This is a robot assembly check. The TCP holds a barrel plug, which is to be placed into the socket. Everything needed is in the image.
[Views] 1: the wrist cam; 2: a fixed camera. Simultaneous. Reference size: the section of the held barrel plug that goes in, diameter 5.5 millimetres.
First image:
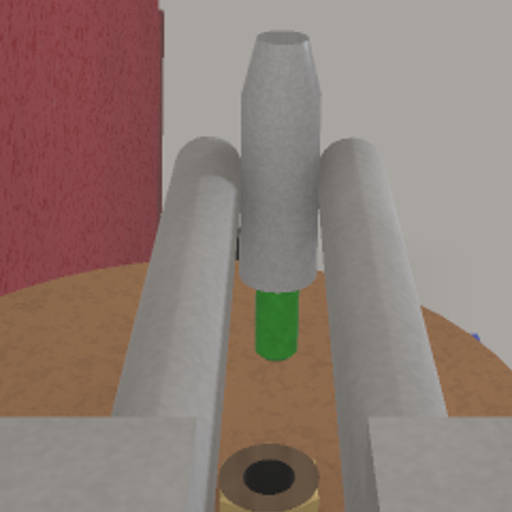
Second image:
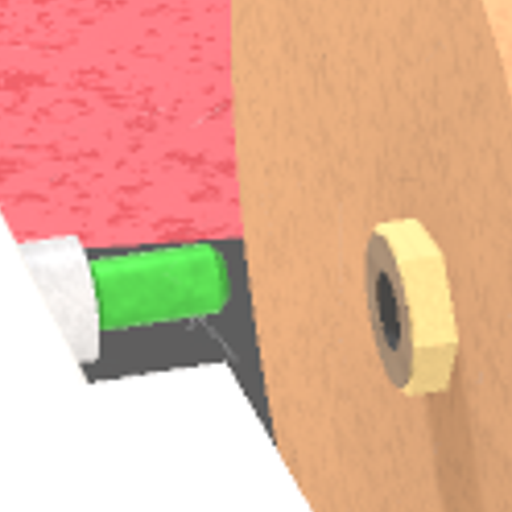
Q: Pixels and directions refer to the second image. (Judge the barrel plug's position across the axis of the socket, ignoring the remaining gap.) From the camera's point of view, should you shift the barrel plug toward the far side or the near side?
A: The near side

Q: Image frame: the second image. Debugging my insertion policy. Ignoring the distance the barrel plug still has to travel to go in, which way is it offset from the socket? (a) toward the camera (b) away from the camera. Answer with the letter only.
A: b

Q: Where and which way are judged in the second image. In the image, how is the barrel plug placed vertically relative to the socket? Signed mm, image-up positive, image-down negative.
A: +4.6 mm
